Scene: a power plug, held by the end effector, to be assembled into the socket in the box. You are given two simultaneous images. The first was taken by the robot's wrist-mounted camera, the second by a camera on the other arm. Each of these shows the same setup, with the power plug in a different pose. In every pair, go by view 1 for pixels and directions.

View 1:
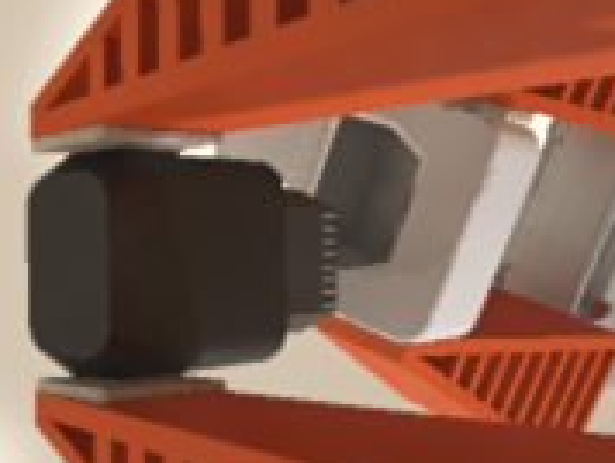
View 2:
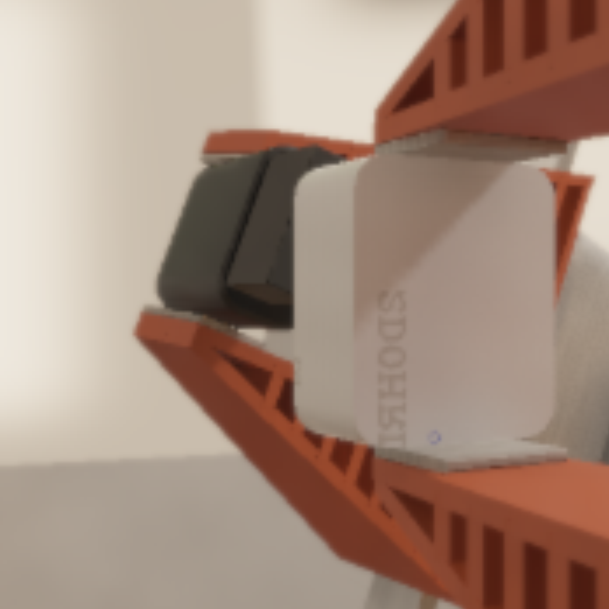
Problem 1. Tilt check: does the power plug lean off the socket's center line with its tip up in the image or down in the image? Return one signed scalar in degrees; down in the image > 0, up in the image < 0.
0
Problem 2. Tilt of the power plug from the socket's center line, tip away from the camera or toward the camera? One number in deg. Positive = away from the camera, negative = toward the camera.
0

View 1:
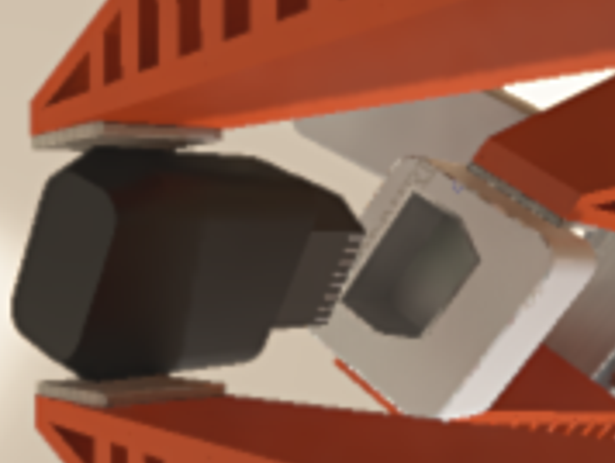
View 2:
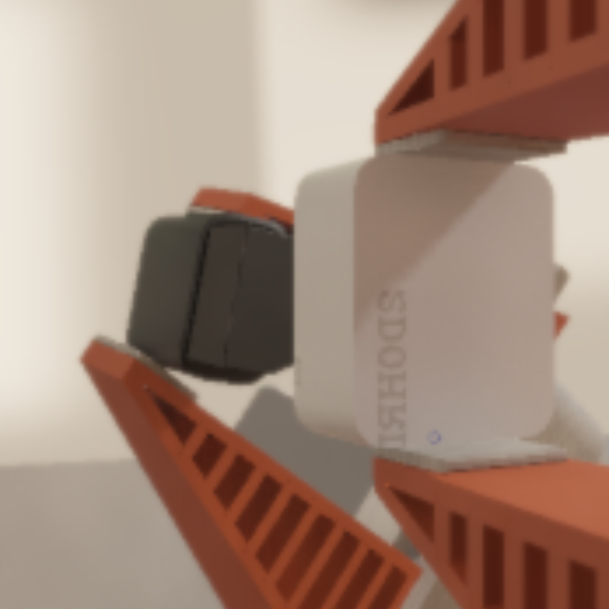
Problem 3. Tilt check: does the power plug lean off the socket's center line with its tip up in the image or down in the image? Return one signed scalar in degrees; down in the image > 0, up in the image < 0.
-2
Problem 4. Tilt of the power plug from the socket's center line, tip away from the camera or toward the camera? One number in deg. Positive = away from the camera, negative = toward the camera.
-1

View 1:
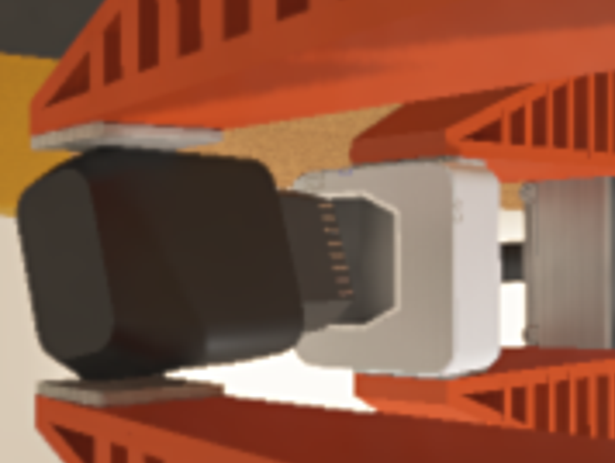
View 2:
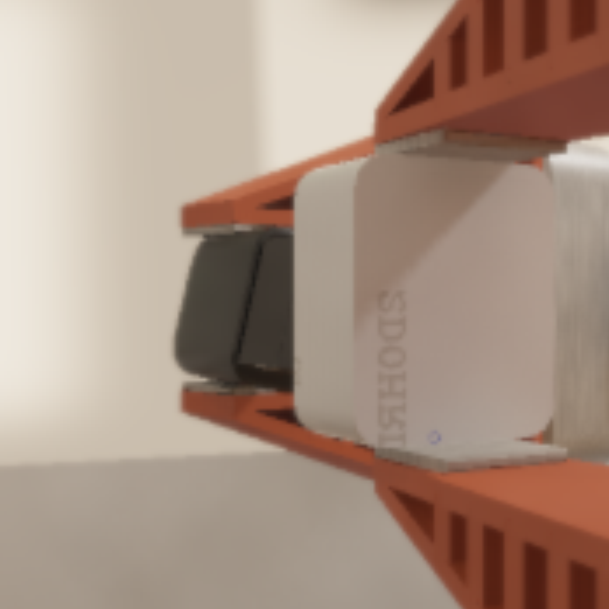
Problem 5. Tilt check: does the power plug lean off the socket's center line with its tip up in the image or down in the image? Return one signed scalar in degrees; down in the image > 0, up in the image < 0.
0
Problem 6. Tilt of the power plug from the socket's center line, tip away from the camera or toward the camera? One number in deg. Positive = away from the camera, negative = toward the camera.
0

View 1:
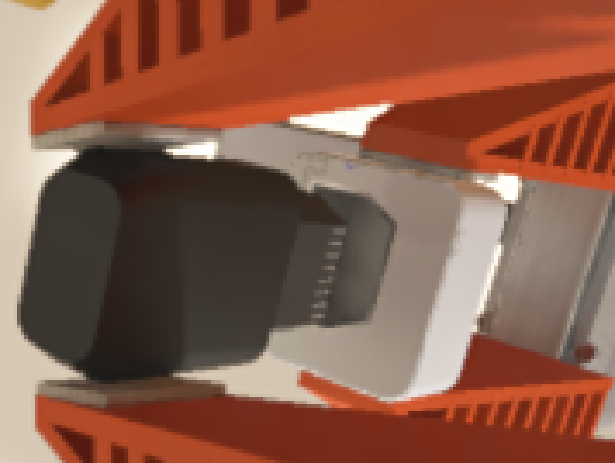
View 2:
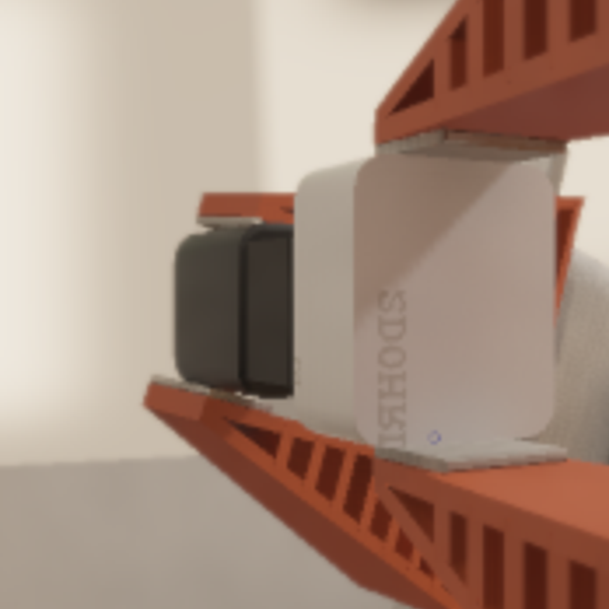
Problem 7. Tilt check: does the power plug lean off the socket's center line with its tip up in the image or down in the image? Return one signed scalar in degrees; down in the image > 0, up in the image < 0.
0
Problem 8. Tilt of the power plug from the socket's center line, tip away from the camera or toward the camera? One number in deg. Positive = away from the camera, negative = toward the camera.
0
